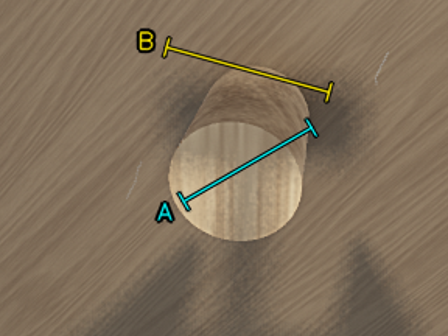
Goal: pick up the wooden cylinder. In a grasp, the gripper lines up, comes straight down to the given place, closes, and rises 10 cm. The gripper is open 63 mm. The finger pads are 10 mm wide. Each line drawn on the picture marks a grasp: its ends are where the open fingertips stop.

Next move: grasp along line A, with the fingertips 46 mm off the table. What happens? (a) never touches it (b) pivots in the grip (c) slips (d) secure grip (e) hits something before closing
d
